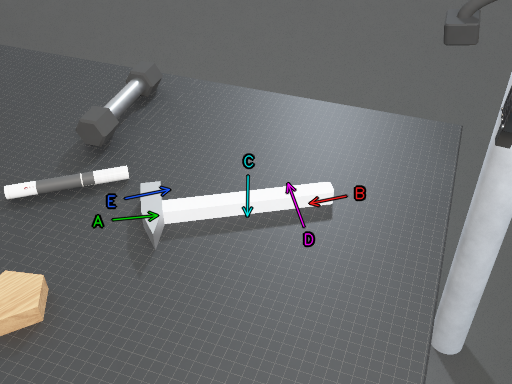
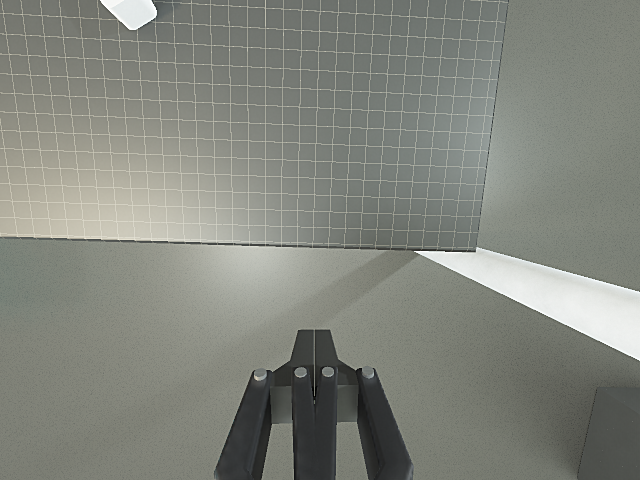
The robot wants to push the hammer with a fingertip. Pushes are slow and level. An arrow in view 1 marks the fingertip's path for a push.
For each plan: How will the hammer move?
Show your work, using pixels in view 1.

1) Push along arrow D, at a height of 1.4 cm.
Center of mass: (165, 208)
Path: (303, 226) to (288, 183)
Looking along the push, its line passes 14.3 cm right of the center of mass.
Pushing on the right turns it counterclockwise.
Answer: It slides, and turns counterclockwise by about 15° (seen from above).
